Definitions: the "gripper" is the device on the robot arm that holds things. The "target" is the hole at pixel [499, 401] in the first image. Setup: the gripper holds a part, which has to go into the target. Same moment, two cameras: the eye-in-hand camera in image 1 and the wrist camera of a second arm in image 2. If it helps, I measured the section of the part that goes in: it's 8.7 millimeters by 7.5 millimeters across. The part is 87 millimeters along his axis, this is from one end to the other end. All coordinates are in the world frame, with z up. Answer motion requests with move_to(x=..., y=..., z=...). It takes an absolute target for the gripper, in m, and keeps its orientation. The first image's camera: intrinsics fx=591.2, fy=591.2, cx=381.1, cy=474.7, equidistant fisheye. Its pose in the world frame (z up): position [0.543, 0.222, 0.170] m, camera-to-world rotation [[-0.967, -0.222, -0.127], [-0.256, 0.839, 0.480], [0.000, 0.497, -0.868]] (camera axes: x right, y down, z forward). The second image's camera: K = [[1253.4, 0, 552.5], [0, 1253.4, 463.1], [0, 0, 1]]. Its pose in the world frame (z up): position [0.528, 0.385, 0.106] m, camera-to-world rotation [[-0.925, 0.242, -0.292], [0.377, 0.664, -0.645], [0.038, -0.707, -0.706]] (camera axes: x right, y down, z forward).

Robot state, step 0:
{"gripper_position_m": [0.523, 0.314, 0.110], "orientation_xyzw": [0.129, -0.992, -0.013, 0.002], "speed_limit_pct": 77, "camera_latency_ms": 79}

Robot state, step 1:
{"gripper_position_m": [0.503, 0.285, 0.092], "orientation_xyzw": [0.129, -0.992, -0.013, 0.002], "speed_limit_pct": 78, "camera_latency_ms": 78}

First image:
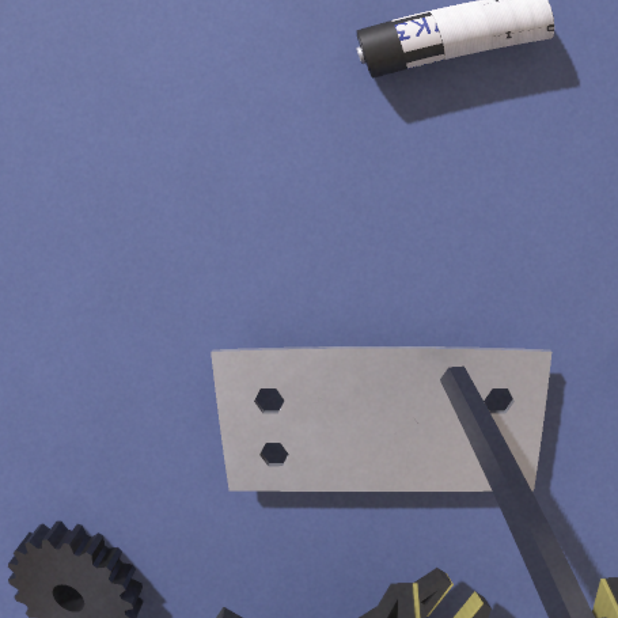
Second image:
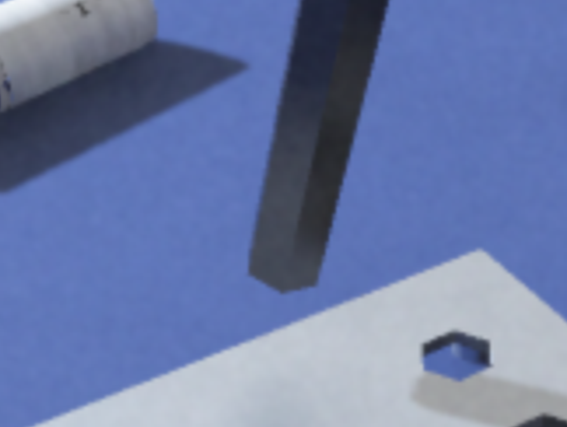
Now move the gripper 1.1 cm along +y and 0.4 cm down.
move_to(x=0.503, y=0.296, z=0.088)

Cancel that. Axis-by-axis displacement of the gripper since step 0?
[-0.020, -0.029, -0.018]

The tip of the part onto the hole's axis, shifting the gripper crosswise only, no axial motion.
move_to(x=0.485, y=0.292, z=0.092)
